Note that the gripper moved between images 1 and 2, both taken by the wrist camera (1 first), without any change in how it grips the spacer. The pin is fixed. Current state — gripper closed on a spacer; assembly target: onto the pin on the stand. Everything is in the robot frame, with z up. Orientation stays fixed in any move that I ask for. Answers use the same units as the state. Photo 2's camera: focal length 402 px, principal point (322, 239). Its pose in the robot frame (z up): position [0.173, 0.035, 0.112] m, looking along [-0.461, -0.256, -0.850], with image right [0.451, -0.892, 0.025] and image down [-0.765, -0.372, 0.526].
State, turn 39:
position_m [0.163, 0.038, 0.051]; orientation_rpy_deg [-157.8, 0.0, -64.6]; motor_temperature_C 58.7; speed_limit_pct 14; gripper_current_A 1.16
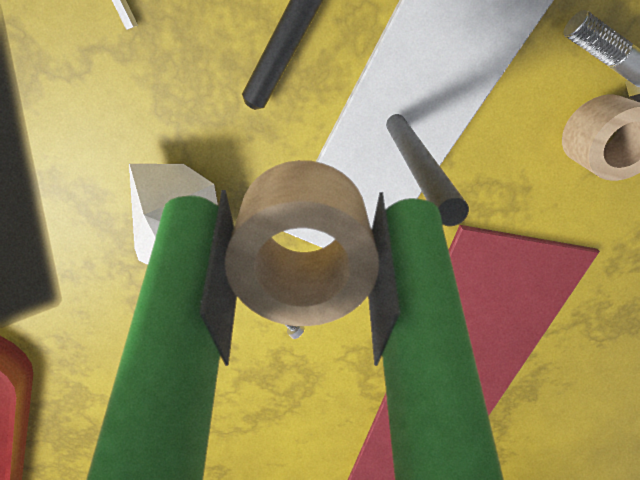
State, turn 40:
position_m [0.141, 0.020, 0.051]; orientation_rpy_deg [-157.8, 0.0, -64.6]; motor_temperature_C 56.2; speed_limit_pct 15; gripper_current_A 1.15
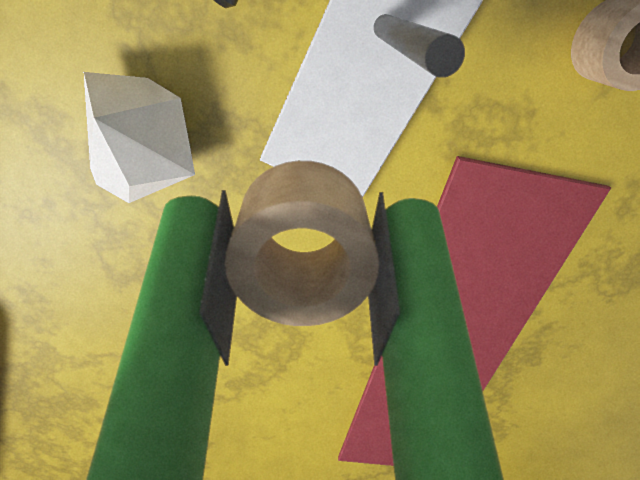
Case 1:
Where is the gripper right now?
[0.141, 0.020, 0.051]
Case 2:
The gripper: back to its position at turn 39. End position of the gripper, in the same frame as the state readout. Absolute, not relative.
[0.163, 0.038, 0.051]
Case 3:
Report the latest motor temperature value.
56.2 C
